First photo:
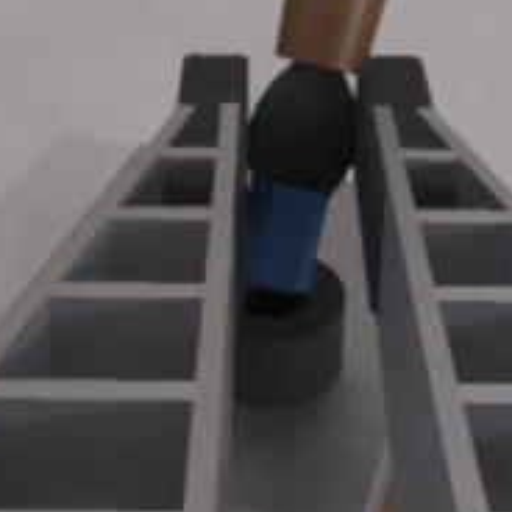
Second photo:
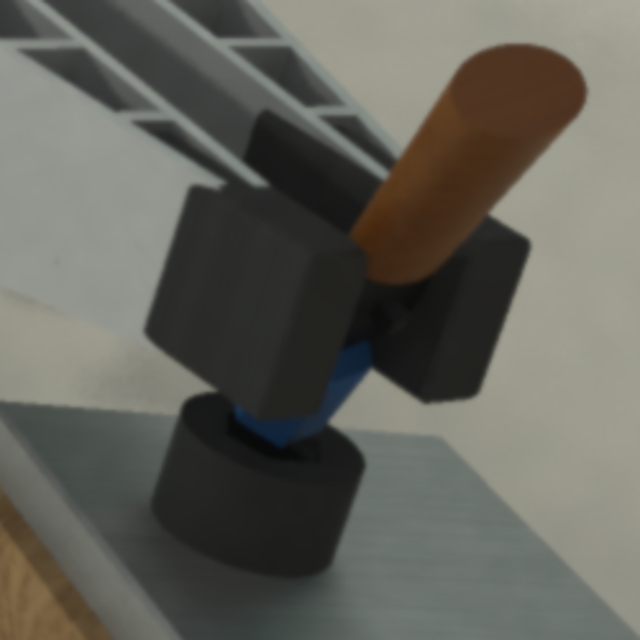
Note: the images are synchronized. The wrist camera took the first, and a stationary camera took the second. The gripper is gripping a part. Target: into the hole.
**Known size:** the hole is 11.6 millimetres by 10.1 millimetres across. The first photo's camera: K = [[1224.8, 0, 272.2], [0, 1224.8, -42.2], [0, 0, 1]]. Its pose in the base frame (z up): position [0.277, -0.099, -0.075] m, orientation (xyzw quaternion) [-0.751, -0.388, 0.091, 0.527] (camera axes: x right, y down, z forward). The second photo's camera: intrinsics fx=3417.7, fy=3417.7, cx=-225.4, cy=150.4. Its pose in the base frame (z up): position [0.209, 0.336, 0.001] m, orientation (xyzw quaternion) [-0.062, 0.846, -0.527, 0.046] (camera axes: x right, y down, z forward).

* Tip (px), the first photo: (268, 281)
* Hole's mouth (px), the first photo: (271, 292)
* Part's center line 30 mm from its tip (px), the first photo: (318, 67)
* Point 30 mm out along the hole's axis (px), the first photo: (275, 101)
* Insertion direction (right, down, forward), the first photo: [-0.01, 0.93, 0.37]
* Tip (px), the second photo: (274, 404)
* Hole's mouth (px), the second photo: (273, 437)
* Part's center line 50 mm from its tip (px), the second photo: (486, 131)
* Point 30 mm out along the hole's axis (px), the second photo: (358, 185)
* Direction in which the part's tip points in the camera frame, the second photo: [-0.30, 0.58, 0.76]
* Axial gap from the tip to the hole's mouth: 3.0 mm
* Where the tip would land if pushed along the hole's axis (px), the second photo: (265, 429)
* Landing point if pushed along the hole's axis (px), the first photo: (268, 300)
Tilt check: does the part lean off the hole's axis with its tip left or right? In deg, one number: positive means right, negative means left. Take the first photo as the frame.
-12.4
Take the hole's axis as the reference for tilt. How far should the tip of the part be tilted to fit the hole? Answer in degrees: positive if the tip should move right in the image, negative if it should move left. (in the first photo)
+12.4°
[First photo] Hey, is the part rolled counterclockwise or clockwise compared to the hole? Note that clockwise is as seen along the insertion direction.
Counterclockwise
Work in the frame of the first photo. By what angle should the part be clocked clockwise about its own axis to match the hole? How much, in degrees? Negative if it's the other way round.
21.9
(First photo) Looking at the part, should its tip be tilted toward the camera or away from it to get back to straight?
away
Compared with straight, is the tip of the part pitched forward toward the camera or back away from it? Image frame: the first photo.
The tip is pitched forward toward the camera.
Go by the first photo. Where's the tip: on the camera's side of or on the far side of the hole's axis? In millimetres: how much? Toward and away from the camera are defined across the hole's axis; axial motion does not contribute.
Camera's side, 1.7 mm
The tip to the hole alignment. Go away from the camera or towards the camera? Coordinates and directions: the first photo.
Away
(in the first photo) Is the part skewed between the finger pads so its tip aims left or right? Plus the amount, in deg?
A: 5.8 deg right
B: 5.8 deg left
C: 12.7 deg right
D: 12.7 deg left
D
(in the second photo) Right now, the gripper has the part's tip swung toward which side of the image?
Left
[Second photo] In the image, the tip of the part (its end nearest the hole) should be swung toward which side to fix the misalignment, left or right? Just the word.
right
